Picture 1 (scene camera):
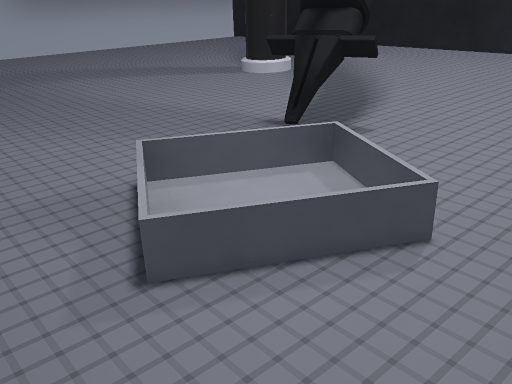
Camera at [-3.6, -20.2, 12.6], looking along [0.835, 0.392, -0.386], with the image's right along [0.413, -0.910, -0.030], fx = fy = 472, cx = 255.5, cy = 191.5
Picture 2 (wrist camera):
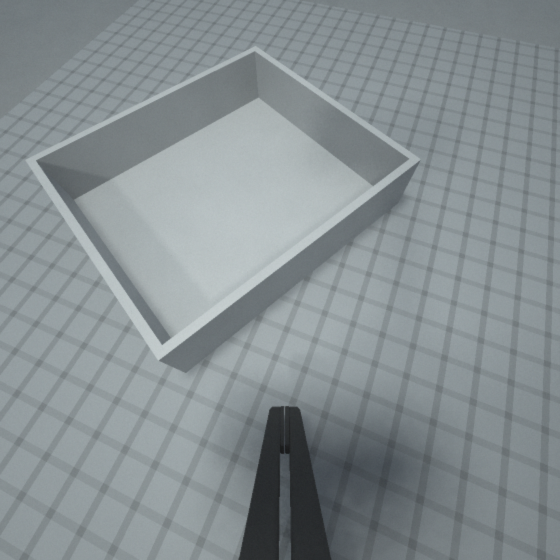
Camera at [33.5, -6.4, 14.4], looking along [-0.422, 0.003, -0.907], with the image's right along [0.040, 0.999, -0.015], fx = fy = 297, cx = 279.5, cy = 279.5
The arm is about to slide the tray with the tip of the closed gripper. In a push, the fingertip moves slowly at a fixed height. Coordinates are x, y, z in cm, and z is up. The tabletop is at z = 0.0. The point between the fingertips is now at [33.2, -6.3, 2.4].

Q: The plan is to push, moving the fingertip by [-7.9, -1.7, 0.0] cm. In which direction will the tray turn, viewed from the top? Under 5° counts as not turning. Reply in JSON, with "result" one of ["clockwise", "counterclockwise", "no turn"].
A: {"result": "no turn"}
